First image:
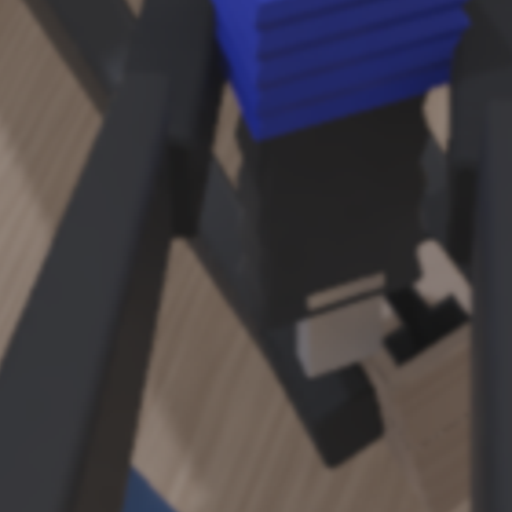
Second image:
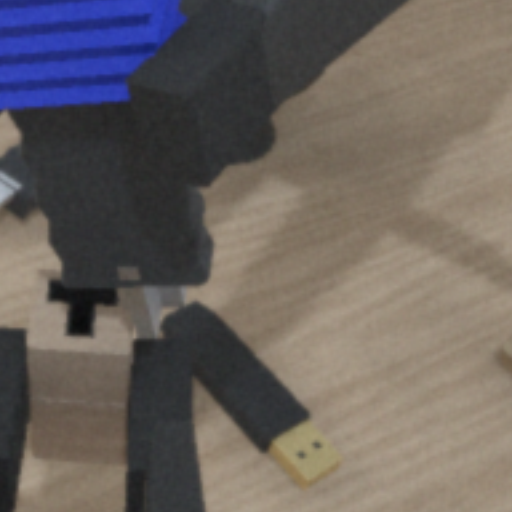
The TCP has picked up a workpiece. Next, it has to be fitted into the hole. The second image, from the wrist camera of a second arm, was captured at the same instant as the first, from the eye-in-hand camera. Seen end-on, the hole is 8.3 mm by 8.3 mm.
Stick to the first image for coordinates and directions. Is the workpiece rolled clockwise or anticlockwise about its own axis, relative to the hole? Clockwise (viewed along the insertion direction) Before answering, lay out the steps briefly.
Across its tip, its midline runs from (295,346) to (363,323)
Matched to the hole, that would run from (297,349) to (361,320)
So it's rolled about 6° clockwise
So: Clockwise

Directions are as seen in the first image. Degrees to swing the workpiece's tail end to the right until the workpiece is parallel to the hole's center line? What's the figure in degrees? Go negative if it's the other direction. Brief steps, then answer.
Tip at (329,334)
30 mm back along its center line: (332,122)
If it were straight, that would be at (262,141)
The difference has a component of 72.5 px to the right
At about 10.52 px/mm, that's 72.5 / 10.52 = 6.9 mm
Its tail end leans asin(6.9 / 30) = 13° that way, so its tip points to the left
So: -13

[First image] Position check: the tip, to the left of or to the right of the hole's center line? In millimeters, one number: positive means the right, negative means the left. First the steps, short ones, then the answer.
Tip at (329,334), hole at (412,311)
Gap along the axis ≈ 1.6 mm
Pushed straight in, it lands at (333,344)
Its miss has a component of 86.0 px to the left
Scale that way ≈ 9.54 px/mm
Offset = 86.0 / 9.54 = 9.0 mm
So: -9.0

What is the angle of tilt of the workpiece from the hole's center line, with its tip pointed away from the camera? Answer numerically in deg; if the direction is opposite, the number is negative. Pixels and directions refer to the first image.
0

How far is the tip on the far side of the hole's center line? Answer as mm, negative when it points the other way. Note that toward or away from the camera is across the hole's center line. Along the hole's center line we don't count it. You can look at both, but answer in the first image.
-0.4
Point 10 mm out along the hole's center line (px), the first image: (394,250)
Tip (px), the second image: (152,315)
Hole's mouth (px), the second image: (82,308)
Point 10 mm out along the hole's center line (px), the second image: (81,253)
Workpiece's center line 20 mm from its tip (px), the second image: (118,193)
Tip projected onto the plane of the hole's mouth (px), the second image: (151,323)
